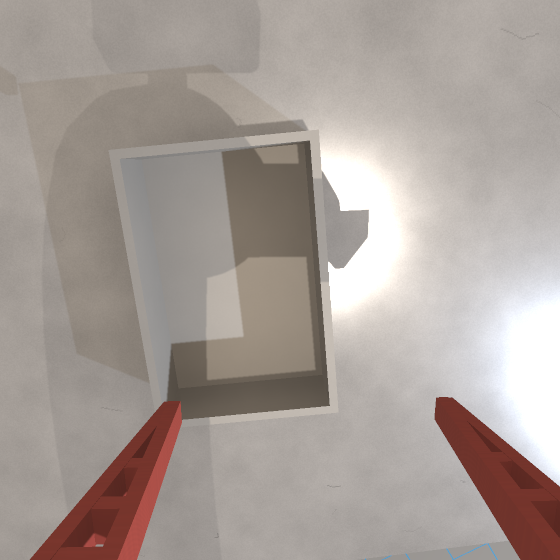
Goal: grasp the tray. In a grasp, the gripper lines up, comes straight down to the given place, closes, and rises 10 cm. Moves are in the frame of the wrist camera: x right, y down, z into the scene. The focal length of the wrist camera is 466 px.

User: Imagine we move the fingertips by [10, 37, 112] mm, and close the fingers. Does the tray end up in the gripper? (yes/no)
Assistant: no

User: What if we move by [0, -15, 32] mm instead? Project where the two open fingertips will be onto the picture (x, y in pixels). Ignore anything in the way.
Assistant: [200, 344] and [404, 341]

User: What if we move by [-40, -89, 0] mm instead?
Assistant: [40, 96] and [295, 95]

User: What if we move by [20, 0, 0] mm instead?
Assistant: [251, 412] and [505, 408]

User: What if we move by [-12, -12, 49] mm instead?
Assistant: [176, 344] and [361, 341]

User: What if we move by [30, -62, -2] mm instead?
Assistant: [287, 192] and [543, 190]

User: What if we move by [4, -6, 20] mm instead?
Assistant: [205, 374] and [425, 371]

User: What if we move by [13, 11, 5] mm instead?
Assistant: [229, 444] and [473, 440]

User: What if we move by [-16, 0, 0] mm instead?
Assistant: [125, 411] and [379, 408]
